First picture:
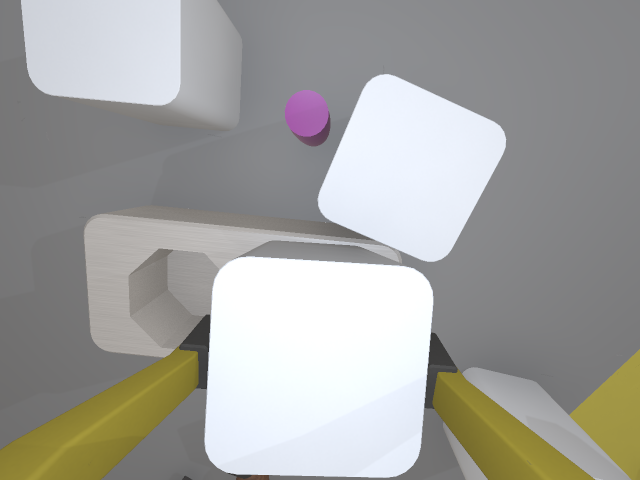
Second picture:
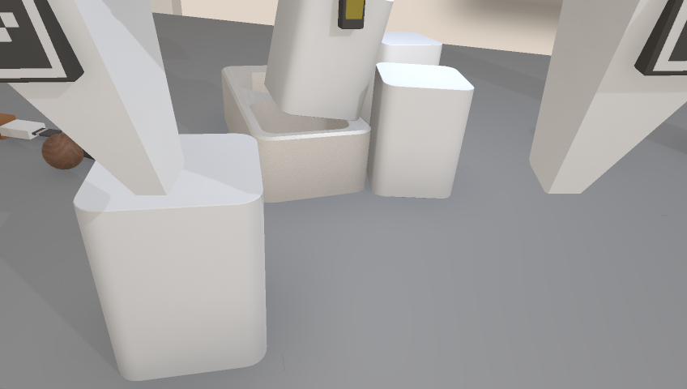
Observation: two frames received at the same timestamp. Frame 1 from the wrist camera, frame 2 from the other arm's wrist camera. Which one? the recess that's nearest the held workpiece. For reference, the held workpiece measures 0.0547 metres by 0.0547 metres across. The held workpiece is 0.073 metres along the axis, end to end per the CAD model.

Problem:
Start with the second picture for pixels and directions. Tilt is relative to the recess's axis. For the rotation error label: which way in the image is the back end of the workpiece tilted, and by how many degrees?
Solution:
Right, 10°

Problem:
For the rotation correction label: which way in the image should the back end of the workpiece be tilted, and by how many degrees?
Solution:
Left, 10°

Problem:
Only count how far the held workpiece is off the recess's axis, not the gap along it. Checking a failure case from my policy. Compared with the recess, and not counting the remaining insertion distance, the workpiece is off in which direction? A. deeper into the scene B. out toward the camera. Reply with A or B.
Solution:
A

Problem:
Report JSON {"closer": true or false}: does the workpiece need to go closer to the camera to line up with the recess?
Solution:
{"closer": true}

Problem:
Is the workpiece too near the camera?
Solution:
No

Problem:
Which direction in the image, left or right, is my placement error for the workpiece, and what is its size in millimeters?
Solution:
Right, 8 mm

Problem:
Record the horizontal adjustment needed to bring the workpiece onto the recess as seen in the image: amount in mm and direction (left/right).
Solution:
8 mm left
